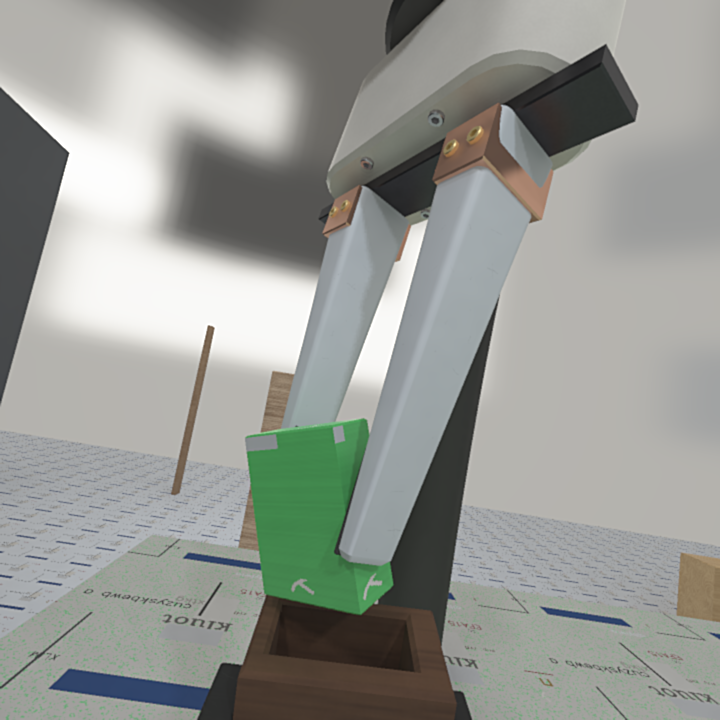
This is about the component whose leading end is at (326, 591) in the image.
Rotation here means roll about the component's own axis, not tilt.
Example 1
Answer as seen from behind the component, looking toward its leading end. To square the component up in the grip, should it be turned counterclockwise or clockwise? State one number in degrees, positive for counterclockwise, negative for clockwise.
-19.3

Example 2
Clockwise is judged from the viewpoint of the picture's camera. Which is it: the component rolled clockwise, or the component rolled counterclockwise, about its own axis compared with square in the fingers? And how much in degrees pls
19.3 degrees counterclockwise

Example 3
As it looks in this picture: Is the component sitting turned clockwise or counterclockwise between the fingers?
counterclockwise

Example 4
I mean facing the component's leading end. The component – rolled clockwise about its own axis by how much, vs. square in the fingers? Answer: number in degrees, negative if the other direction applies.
19.3
